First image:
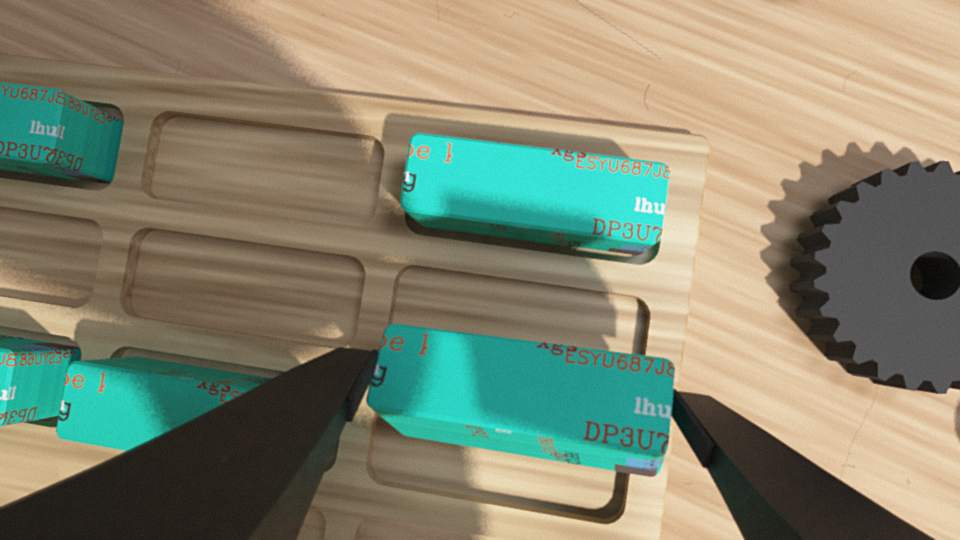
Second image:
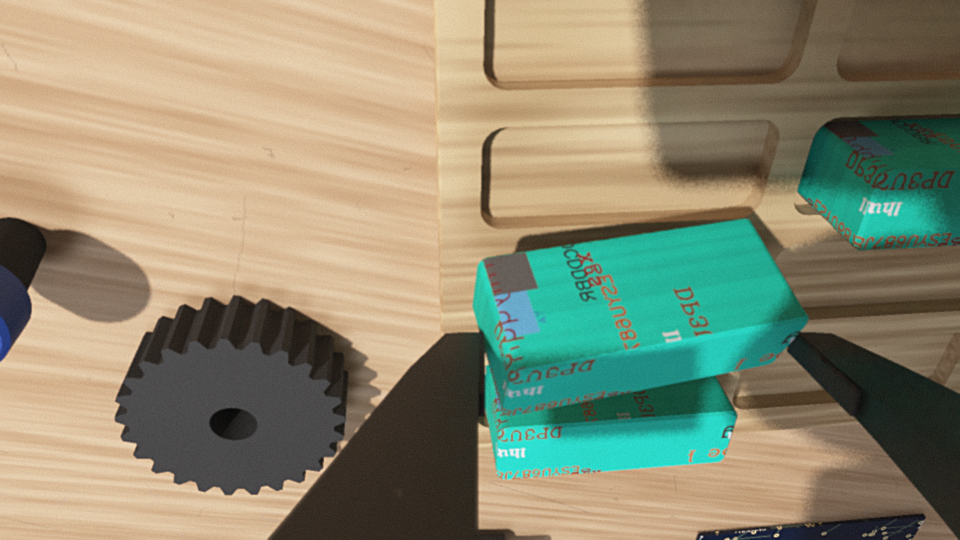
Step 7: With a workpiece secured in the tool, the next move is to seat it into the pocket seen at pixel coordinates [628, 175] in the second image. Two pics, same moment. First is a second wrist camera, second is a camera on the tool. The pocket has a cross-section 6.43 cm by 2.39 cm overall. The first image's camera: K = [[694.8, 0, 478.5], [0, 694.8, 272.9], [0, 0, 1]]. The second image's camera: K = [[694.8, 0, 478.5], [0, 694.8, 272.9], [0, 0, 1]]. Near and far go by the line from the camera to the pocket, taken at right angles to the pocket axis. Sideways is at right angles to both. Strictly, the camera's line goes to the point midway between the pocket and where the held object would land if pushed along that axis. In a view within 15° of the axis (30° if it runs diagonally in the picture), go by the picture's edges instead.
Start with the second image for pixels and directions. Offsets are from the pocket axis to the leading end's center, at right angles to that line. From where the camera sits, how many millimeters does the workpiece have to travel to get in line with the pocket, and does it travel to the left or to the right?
12.1 mm, to the right
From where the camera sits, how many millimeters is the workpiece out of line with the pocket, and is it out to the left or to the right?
12.1 mm, to the left
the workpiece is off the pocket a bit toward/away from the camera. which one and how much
away, 7.4 mm
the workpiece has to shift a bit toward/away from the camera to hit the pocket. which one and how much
toward, 7.4 mm
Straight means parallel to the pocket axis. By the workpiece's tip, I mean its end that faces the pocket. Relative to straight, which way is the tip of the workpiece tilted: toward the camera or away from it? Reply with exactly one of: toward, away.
toward
